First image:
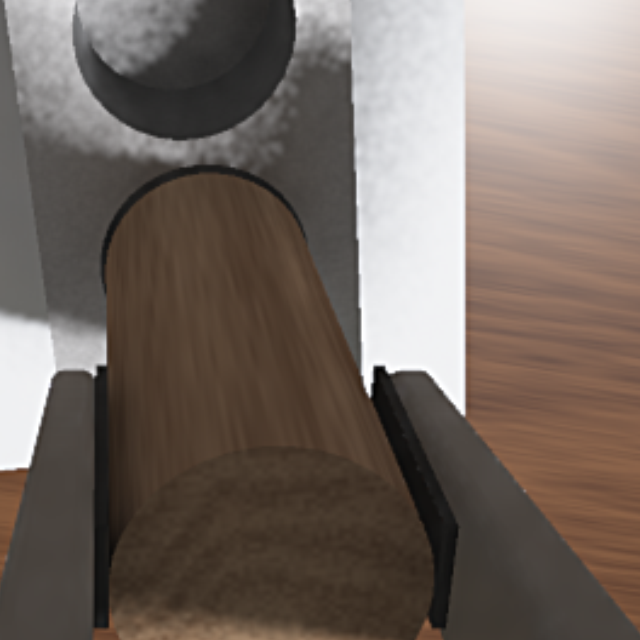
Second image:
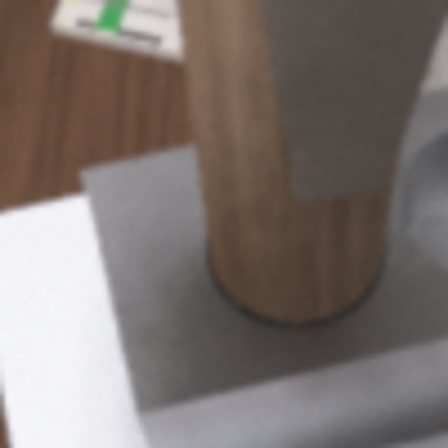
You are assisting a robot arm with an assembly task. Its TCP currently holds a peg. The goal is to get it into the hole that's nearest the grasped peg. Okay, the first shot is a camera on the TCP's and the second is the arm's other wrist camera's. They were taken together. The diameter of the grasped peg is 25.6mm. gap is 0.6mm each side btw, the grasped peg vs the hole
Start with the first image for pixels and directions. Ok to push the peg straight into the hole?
Yes. It's lined up and straight, so slide it straight in.
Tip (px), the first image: (206, 271)
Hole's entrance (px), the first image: (204, 265)
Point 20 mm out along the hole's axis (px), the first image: (216, 326)
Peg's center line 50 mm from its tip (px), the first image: (245, 462)
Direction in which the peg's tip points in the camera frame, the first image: [0.00, -0.41, 0.91]
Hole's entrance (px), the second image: (296, 246)
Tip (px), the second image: (296, 240)
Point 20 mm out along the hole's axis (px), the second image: (297, 176)
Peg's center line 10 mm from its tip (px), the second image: (296, 207)
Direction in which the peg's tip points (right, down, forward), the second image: [0.01, 0.37, 0.93]
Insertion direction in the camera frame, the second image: [0.01, 0.37, 0.93]
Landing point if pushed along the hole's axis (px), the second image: (296, 247)
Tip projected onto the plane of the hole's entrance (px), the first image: (205, 265)
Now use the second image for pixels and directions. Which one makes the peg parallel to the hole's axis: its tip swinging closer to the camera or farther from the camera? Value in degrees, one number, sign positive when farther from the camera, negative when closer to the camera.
0
